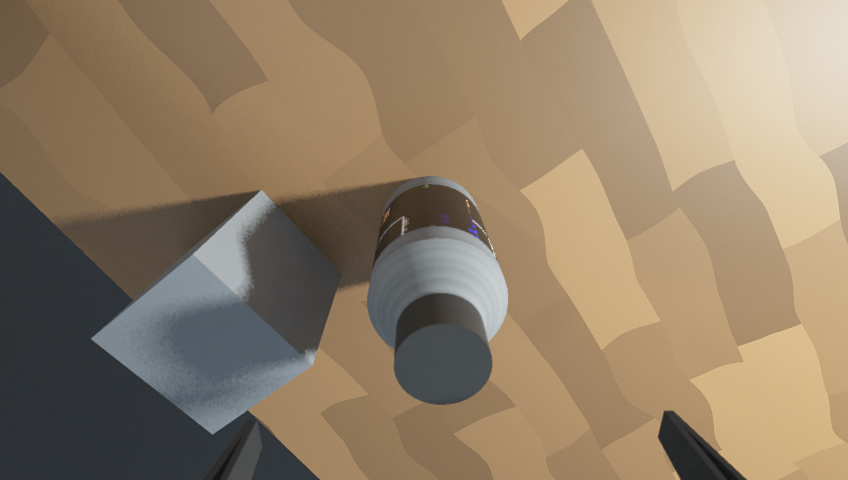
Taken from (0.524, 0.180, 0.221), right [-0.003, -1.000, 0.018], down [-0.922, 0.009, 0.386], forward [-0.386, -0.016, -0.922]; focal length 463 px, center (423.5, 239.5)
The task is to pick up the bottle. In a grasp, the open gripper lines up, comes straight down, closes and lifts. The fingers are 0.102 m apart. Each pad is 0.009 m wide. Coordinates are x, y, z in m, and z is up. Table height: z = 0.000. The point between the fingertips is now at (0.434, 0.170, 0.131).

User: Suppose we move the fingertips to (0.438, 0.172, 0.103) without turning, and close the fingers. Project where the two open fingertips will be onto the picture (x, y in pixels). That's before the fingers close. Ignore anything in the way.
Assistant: (279, 350) and (611, 343)

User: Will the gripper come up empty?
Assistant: No.

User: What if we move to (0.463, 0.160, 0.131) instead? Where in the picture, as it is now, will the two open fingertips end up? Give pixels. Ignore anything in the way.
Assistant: (285, 335) and (727, 326)

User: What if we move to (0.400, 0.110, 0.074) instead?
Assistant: (468, 385) and (723, 379)

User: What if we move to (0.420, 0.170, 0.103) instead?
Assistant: (293, 397) and (609, 390)

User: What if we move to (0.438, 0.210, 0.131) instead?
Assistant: (95, 422) and (506, 413)

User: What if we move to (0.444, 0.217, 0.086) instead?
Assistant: (154, 308) and (460, 302)

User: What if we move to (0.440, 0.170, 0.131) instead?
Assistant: (256, 414) and (665, 405)
